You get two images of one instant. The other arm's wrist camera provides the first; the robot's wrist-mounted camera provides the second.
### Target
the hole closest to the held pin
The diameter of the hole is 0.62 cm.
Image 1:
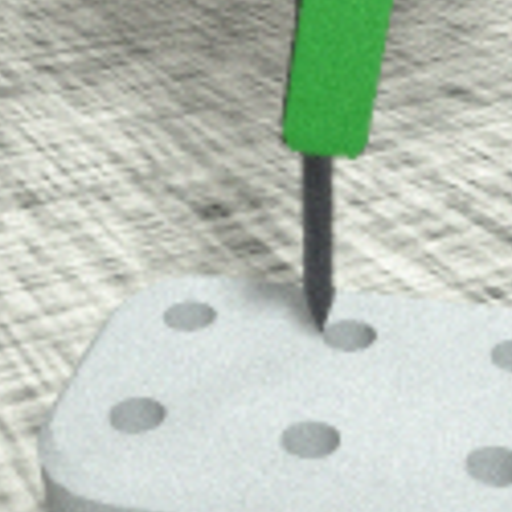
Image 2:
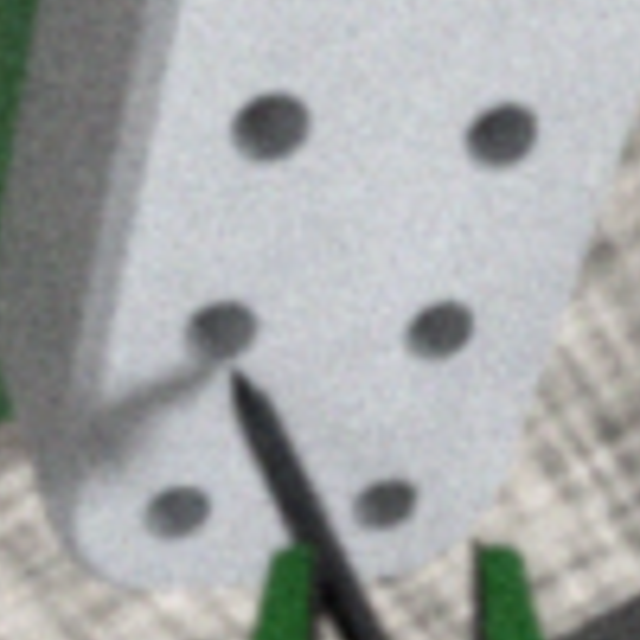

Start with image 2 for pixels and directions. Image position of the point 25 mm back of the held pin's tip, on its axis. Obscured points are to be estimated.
(336, 584)
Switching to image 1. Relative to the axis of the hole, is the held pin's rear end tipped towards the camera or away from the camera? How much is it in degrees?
towards, 1°
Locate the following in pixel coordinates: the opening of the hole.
(348, 335)
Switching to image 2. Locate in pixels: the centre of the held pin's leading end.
(234, 369)
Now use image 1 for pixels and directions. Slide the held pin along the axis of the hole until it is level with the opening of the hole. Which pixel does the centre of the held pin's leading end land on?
(320, 339)
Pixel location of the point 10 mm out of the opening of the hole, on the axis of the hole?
(348, 260)
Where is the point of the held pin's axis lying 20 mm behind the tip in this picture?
(316, 177)
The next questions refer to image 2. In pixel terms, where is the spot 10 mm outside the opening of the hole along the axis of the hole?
(255, 412)
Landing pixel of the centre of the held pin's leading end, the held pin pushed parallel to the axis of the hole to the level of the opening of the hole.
(230, 361)
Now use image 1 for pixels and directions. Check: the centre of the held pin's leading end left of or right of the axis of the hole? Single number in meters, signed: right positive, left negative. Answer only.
-0.0032
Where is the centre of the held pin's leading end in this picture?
(320, 332)
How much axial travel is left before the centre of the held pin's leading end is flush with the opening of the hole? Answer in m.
0.0010 m
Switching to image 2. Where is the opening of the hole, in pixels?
(220, 332)
